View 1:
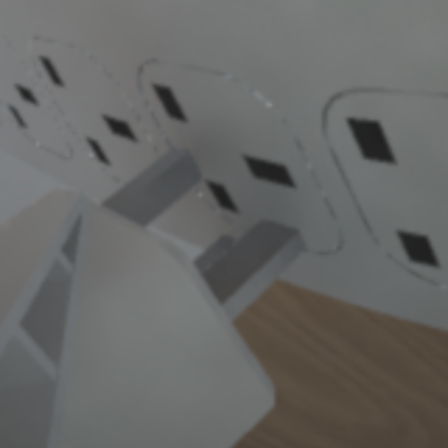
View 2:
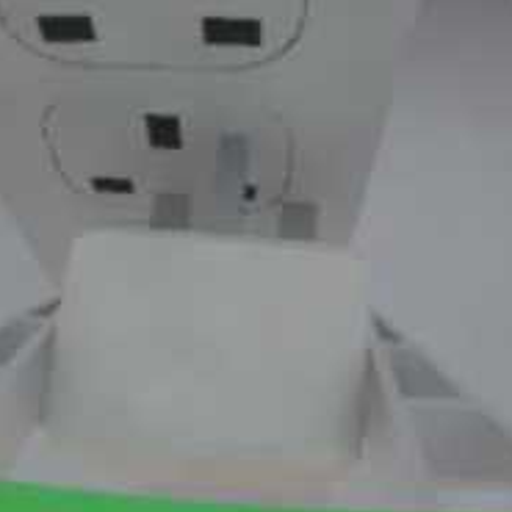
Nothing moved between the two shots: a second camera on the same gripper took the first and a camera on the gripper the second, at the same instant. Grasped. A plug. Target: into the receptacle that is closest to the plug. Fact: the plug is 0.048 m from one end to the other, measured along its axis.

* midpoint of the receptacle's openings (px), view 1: (235, 162)
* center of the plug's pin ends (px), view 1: (252, 219)
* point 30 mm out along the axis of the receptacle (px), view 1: (94, 286)
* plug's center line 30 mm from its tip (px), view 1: (114, 339)
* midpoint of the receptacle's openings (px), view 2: (168, 158)
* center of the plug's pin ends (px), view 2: (235, 173)
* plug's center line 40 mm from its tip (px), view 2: (208, 415)
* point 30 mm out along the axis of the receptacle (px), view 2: (144, 327)
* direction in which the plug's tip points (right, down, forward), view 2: [0.10, -0.94, 0.33]
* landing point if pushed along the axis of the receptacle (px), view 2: (236, 161)
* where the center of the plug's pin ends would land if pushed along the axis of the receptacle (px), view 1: (262, 210)
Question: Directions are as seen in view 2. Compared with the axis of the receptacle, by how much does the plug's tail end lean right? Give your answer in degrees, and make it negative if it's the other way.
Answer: -1
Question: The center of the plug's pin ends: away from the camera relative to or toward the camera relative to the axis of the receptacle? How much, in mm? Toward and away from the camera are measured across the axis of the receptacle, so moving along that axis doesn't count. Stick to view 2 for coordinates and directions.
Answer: toward, 1.5 mm
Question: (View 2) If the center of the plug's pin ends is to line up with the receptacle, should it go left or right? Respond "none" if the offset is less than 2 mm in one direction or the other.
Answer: left
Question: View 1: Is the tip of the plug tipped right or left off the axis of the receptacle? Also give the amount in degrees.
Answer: right, 2°
